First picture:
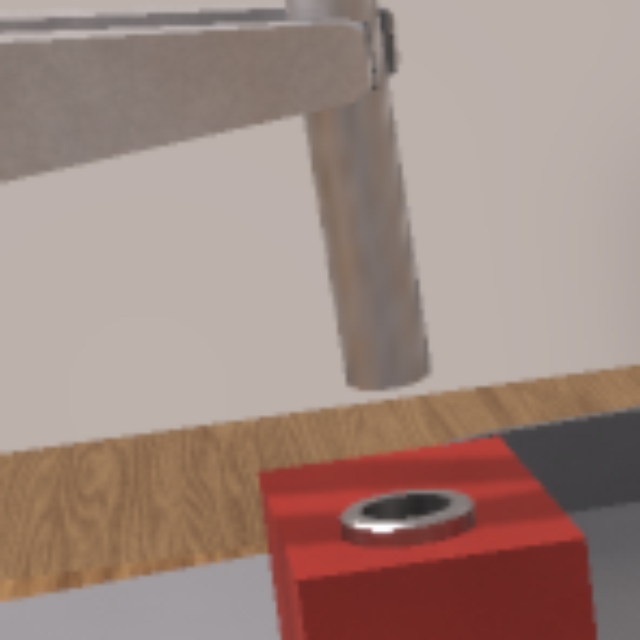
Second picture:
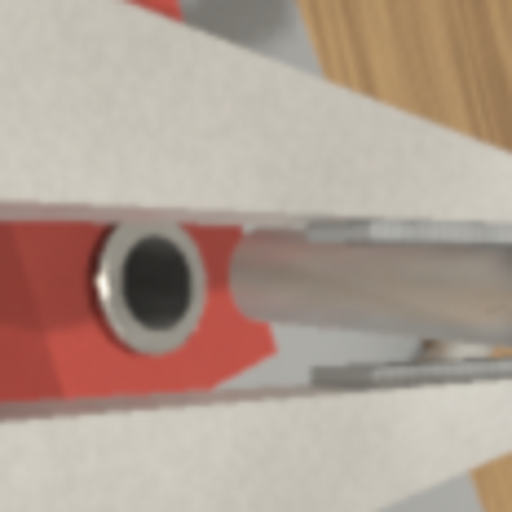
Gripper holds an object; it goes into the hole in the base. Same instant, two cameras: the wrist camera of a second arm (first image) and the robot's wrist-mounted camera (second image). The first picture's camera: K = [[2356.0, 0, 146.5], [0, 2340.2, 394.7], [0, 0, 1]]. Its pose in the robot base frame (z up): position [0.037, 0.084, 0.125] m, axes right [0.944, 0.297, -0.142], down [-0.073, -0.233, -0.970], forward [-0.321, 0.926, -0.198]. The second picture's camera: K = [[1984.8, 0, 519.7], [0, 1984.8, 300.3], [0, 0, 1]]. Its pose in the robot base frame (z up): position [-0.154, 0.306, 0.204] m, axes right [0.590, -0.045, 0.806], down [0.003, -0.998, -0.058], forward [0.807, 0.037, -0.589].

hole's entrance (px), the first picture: [406, 506]
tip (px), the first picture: [388, 375]
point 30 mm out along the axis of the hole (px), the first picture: [370, 225]
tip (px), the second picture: [262, 273]
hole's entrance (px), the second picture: [157, 283]
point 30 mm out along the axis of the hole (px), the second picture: [392, 262]
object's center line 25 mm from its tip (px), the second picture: [474, 292]
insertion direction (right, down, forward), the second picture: [-0.81, 0.06, 0.59]
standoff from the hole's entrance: 14 mm
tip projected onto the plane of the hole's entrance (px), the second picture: [156, 283]
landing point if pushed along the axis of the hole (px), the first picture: [405, 506]

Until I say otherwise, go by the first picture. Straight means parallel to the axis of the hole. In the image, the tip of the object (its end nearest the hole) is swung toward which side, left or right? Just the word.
right

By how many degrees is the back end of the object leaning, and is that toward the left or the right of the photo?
2°, toward the left.

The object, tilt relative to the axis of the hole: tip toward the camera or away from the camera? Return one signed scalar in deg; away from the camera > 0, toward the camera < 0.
7

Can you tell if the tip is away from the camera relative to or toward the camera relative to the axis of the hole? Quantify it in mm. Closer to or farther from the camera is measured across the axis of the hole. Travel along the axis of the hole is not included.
0 mm
